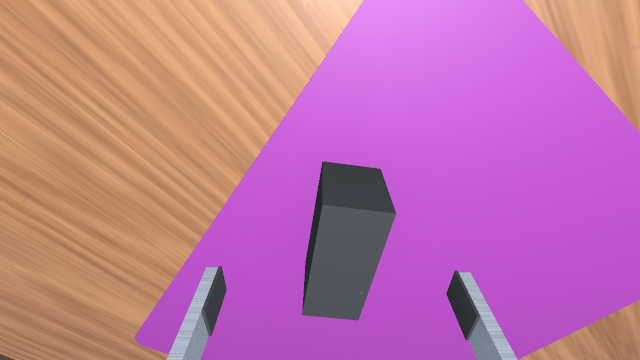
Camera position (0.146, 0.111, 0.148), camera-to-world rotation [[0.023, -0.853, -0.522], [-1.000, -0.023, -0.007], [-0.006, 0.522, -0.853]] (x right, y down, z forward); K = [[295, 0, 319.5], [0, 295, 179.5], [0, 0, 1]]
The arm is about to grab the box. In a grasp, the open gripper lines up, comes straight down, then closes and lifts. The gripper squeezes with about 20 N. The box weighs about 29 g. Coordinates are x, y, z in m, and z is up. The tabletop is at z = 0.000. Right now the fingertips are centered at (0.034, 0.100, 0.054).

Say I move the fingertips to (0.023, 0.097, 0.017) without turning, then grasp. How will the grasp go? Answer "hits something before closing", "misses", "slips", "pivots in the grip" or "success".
success
